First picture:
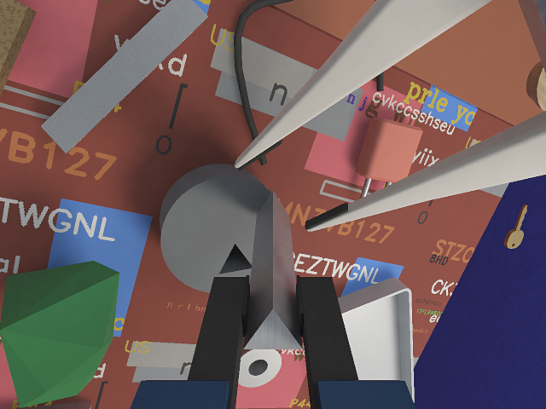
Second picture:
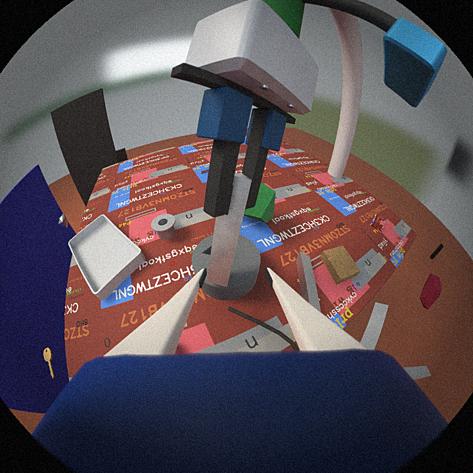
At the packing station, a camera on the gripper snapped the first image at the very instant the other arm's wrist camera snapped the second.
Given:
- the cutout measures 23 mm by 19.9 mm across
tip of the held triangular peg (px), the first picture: [272, 207]
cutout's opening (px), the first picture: [236, 262]
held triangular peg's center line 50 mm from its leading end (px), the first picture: [272, 251]
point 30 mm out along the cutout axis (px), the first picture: [247, 287]
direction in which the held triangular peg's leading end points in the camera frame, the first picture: [0.00, -0.41, 0.91]
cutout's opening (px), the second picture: [212, 250]
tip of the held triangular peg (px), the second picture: [218, 280]
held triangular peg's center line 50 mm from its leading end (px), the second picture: [226, 238]
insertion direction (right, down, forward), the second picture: [-0.02, 0.69, 0.72]
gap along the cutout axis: 5 mm
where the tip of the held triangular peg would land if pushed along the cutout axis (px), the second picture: [218, 282]
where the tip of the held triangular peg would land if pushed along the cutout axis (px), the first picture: [270, 205]
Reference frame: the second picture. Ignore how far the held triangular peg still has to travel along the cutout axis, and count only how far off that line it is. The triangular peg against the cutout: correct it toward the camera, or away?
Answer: away
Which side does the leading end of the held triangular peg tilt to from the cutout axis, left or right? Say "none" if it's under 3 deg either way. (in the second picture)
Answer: left
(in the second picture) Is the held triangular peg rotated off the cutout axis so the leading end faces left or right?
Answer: left
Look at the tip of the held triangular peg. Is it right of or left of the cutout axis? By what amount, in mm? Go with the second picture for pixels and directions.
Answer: right, 2 mm
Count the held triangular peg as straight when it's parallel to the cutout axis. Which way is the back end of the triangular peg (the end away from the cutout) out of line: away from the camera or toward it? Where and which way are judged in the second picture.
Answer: Away from the camera
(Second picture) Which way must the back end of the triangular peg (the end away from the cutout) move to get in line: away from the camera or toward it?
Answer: Toward it
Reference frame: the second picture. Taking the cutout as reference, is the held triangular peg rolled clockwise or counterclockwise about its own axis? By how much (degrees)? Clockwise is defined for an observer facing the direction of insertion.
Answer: 0 deg
